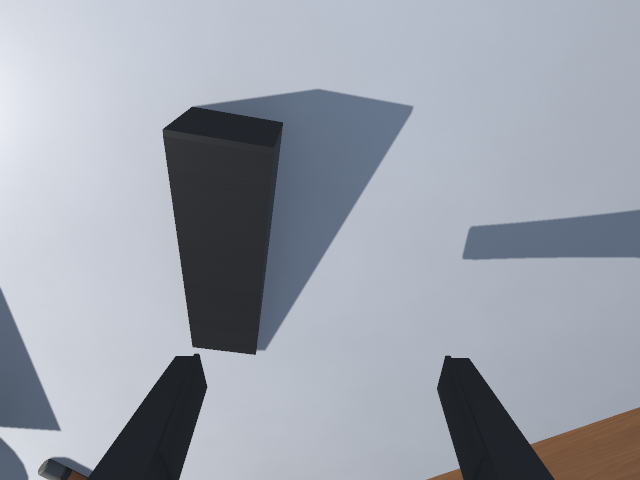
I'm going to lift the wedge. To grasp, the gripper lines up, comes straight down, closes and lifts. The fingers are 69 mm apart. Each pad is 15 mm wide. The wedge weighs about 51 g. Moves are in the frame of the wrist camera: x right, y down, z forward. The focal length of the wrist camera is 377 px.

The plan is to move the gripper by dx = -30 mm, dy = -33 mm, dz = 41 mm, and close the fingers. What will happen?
It's held firmly, and lifts cleanly.
